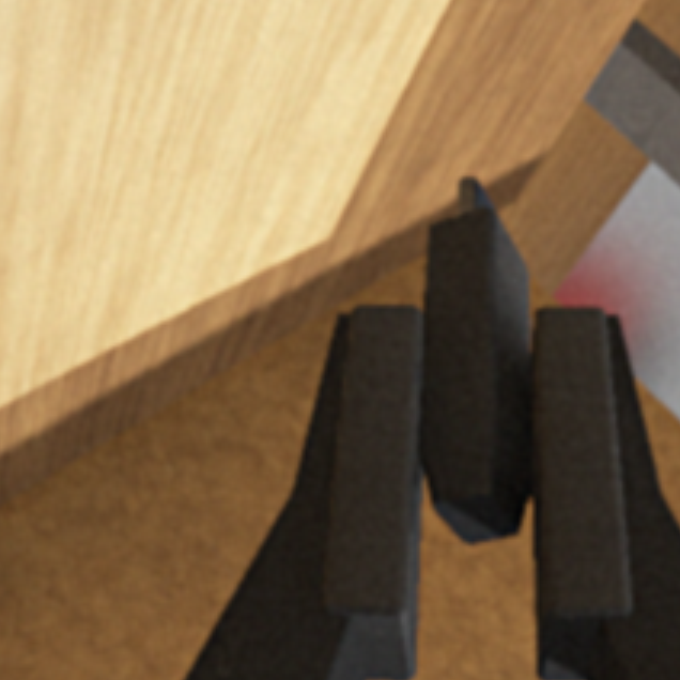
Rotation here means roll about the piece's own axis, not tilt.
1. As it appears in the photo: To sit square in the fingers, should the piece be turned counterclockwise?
no
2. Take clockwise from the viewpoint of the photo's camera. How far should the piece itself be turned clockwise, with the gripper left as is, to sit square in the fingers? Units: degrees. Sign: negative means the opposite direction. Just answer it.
23
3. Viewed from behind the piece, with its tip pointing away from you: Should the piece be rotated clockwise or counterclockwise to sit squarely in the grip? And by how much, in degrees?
23° clockwise
